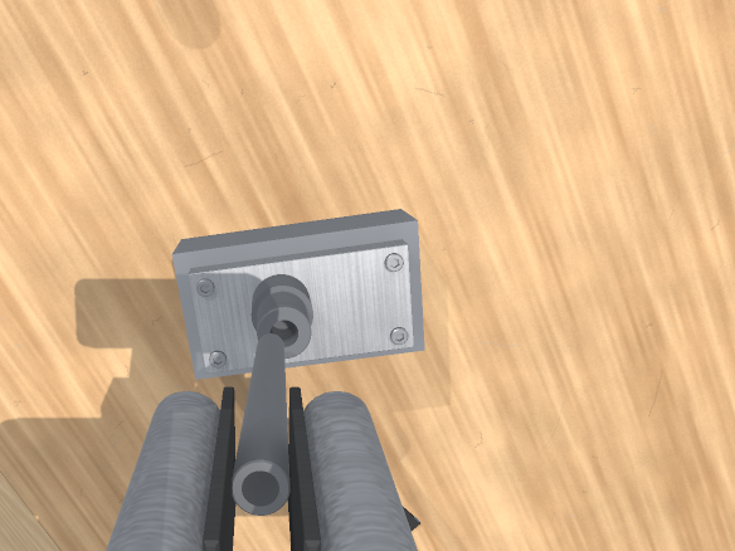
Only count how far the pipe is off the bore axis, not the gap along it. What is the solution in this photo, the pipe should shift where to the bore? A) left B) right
B
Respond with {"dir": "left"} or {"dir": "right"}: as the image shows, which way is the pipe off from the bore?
{"dir": "left"}
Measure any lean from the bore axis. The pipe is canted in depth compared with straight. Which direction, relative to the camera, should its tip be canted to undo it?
Toward the camera
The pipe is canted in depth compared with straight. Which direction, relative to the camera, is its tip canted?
Away from the camera
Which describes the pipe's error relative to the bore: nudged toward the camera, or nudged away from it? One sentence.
It's nudged away from the camera.
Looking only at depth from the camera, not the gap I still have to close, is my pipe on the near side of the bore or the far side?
It's on the far side.
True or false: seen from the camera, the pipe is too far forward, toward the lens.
False
